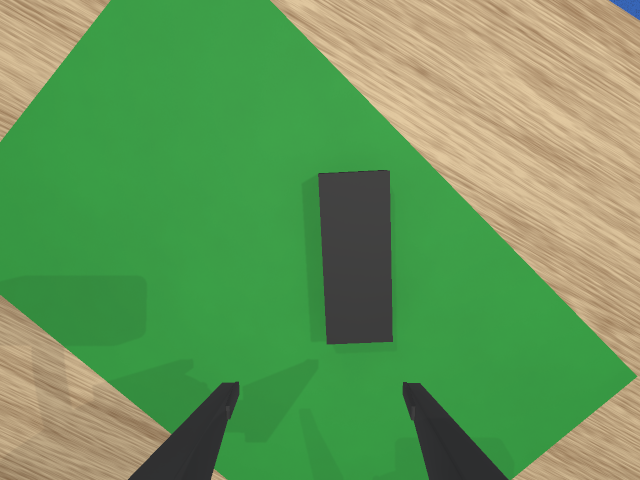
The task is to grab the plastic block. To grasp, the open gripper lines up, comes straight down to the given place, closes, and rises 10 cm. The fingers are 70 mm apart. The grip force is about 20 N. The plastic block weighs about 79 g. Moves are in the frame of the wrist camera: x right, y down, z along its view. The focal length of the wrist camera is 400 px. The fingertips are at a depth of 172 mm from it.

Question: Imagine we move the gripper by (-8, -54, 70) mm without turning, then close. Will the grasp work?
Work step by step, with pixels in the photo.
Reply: Open fingertips: (249, 256) and (365, 256)
Their height above the table: 13 mm
Way in: a finger hits the plastic block at (369, 255).
Answer: No.

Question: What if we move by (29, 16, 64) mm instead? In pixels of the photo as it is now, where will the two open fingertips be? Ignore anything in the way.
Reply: (309, 375) and (428, 375)

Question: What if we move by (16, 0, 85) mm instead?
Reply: (291, 339) and (400, 339)
